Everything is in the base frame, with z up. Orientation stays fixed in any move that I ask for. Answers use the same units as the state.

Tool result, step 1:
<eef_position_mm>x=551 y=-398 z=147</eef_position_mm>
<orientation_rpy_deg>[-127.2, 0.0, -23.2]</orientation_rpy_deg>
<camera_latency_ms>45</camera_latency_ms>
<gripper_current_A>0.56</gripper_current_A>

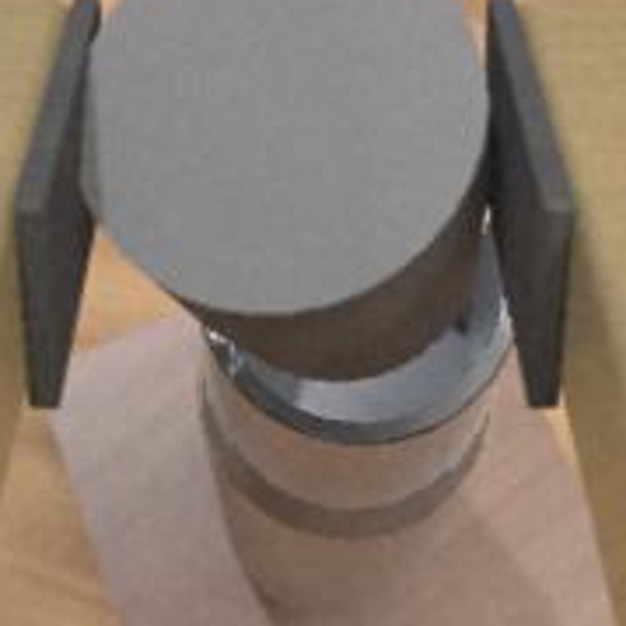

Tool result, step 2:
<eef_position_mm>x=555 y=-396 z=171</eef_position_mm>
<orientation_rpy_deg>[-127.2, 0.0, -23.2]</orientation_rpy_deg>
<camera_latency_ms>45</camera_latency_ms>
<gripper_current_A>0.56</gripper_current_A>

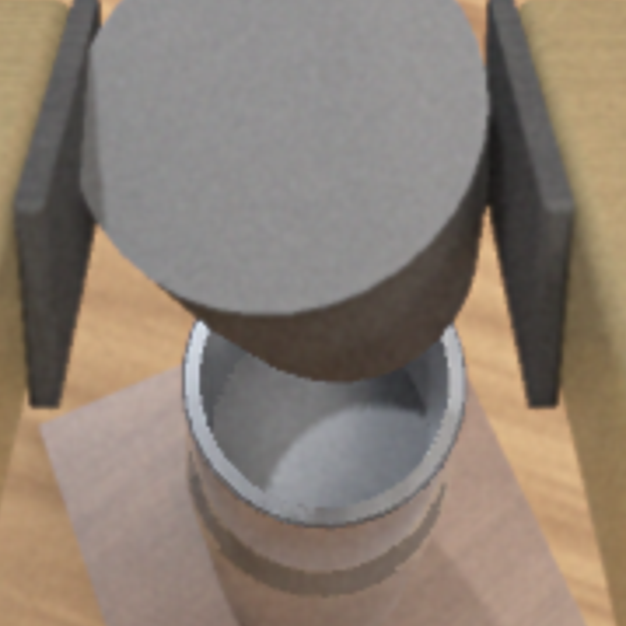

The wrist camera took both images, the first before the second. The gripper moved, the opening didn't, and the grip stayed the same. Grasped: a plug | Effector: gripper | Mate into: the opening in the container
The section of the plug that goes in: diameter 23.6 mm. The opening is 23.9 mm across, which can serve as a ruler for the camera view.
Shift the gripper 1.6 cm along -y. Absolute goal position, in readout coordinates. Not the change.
x=555 y=-412 z=171

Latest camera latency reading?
45 ms

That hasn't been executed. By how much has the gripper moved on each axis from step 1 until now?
x=4 y=2 z=24
